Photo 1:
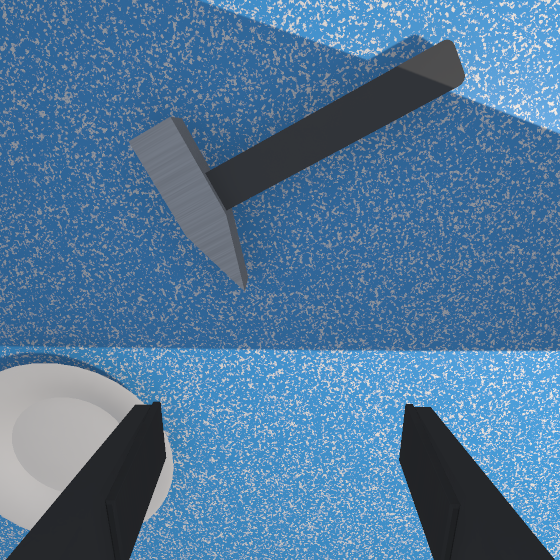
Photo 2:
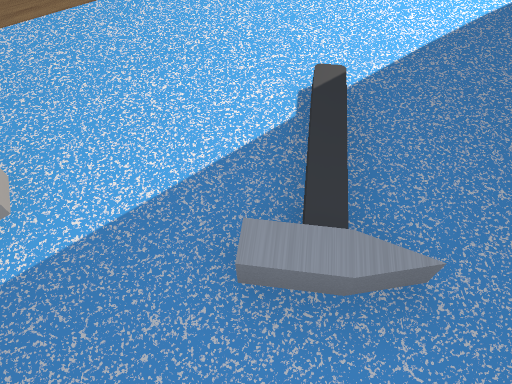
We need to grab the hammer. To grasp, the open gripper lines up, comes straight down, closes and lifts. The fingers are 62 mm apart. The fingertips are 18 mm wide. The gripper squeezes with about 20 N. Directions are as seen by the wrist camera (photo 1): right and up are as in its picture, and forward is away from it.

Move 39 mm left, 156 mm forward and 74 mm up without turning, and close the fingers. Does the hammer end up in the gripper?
Yes

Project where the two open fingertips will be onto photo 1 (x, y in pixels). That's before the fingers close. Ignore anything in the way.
[167, 224] and [267, 225]

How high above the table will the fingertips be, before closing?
8 mm
